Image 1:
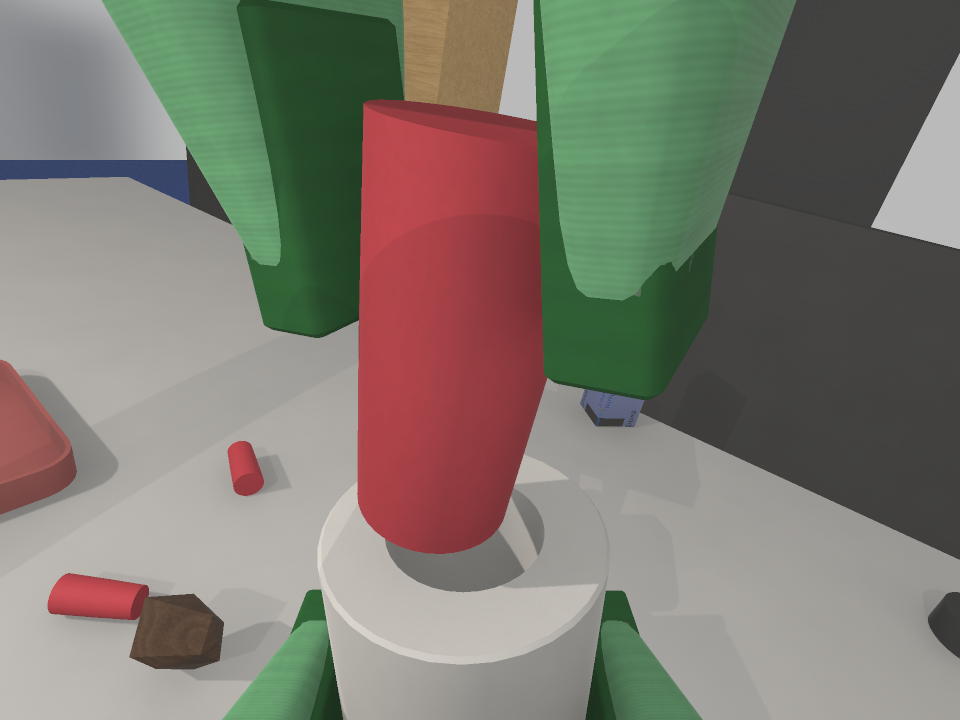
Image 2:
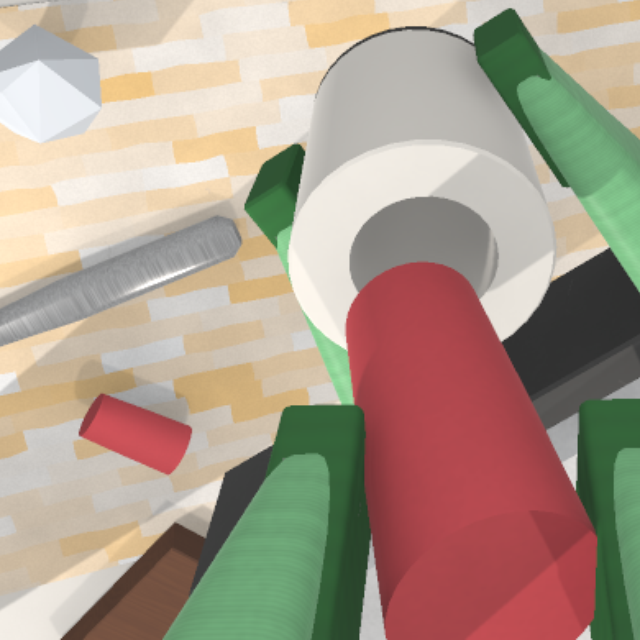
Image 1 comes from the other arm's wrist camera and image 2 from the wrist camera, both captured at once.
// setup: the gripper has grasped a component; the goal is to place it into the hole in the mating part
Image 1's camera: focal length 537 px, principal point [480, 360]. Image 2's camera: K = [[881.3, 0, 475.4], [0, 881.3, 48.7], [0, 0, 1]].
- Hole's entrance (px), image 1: [464, 526]
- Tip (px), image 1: [433, 493]
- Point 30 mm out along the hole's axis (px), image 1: [464, 238]
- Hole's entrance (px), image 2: [424, 261]
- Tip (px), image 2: [413, 320]
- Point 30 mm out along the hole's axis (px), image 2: [440, 484]
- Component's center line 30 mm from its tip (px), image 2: [489, 566]
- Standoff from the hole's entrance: 5.9 mm
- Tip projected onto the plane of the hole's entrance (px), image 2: [411, 286]
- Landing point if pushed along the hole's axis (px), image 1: [435, 539]
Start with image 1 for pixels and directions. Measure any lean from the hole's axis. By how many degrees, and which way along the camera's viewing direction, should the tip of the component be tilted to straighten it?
4° toward the camera
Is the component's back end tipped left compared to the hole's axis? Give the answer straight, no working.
No
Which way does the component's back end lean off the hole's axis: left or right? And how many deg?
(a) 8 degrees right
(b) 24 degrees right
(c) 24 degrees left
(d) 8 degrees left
a
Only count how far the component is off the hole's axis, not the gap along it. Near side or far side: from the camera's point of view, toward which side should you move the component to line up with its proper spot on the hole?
Far side
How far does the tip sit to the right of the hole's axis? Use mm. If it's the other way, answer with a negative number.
-3.1
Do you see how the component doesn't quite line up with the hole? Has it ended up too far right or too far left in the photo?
It's ended up too far left.
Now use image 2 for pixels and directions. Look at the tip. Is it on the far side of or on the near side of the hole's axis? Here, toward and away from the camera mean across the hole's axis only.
Far side
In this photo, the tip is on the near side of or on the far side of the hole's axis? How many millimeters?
Far side, 3.1 mm
